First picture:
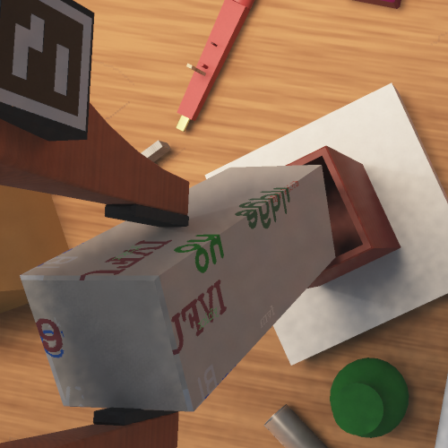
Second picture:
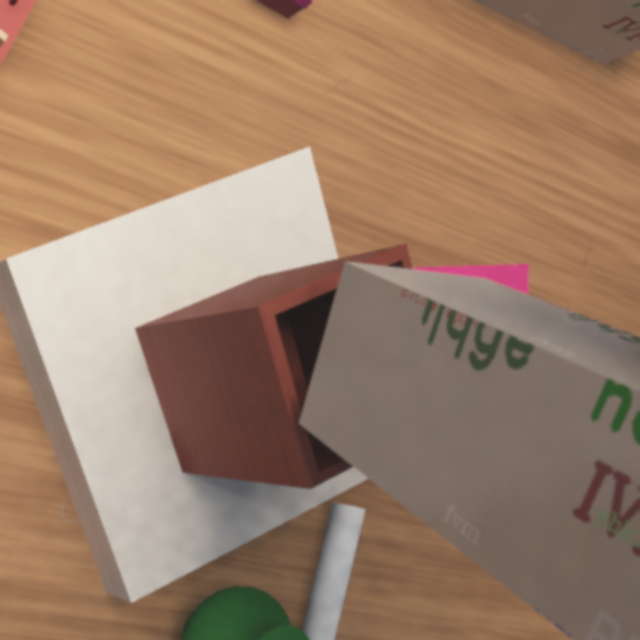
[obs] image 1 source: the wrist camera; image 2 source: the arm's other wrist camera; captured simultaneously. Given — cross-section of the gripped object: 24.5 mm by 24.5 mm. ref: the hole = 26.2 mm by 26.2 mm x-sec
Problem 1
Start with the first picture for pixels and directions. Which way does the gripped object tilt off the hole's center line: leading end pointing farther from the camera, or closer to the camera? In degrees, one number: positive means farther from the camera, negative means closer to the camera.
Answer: -3
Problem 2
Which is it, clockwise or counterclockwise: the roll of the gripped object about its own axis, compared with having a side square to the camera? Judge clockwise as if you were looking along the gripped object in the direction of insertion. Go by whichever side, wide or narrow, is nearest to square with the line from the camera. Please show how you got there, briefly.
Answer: Across its leading end, its midline runs from (276, 167) to (291, 254)
Square to the camera, that would run from (254, 175) to (313, 247)
So it's rolled about 33° clockwise
Answer: Clockwise
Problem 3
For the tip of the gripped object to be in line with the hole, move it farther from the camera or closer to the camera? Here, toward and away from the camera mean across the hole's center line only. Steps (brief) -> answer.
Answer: The first picture: leading end at (284, 212), hole at (299, 220)
The second picture: leading end at (388, 350), hole at (360, 366)
Let g be the gap along the axis, d the offset away from the first picture's camera, and s the offset downward in the first picture
s ≈ -1.7 mm
In the first picture it looks 3.9 mm out along the axis: 0.32 g + 0.95 d + 0.01 s = 3.9
In the second picture it looks 4.1 mm out along the axis: 0.65 g - 0.74 d - 0.19 s = 4.1
Solving: g = 7.6 mm, d = 1.6 mm
Answer: Closer
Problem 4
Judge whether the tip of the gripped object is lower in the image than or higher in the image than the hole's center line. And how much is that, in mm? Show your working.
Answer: Leading end at (284, 212), hole at (299, 220)
Gap along the axis ≈ 7.7 mm
Pushed straight in, it lands at (294, 213)
Its miss has a component of 6.5 px up in the image
Scale that way ≈ 3.73 px/mm
Offset = 6.5 / 3.73 = 1.7 mm
Answer: 1.7 mm higher
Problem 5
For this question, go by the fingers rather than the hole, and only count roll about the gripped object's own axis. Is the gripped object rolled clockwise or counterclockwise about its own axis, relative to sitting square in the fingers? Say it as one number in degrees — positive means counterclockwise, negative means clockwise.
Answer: 0
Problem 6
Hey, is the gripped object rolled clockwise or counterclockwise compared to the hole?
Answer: Clockwise
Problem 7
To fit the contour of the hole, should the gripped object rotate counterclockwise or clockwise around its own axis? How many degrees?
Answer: 24° counterclockwise
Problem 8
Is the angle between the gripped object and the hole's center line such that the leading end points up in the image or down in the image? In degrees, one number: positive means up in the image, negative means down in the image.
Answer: 21
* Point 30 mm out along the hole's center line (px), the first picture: (254, 215)
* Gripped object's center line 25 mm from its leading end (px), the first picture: (237, 247)
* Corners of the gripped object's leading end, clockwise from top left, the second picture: (345, 265), (478, 280), (426, 425), (301, 418)
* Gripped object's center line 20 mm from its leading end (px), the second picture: (469, 395)
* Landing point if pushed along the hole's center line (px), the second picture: (355, 353)
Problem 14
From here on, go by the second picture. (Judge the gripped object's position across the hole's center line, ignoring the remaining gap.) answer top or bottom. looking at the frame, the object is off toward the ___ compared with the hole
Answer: top
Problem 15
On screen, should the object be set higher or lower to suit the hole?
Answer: lower
